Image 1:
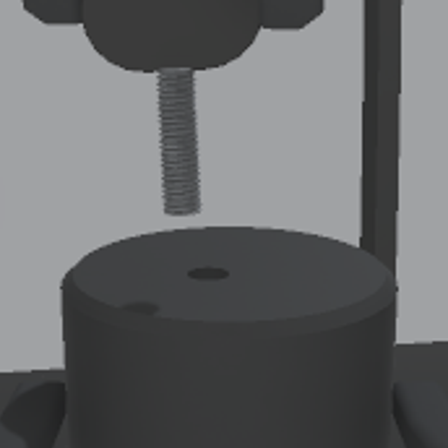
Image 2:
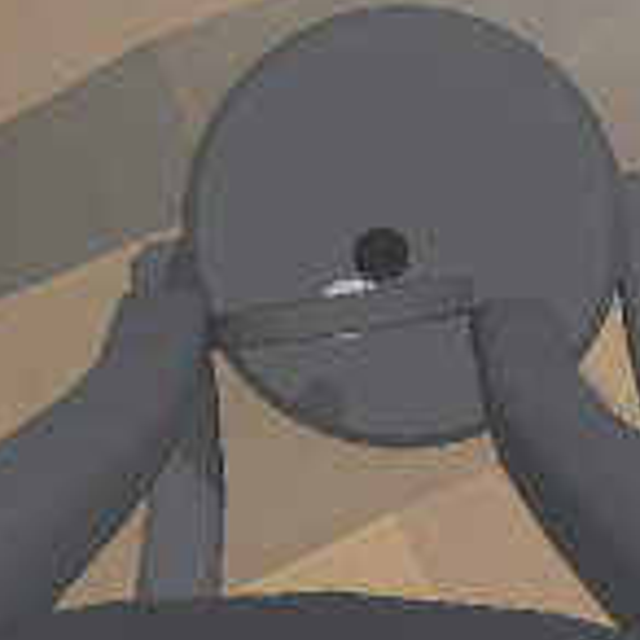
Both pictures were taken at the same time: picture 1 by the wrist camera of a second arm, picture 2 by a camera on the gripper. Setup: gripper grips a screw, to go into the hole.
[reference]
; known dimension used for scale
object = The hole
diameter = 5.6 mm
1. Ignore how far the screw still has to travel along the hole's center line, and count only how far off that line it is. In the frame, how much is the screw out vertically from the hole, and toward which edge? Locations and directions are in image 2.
5 mm, toward the bottom edge
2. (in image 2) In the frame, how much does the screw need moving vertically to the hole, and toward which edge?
5 mm, toward the top edge
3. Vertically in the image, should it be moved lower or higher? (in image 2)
Higher
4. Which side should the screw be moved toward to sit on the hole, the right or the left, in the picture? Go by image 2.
right
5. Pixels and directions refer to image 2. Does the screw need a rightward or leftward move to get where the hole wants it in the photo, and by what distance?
Rightward, 3 mm
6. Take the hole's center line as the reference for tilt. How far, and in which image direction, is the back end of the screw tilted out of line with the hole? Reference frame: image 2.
2° to the left
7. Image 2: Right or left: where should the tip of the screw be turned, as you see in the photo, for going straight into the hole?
left
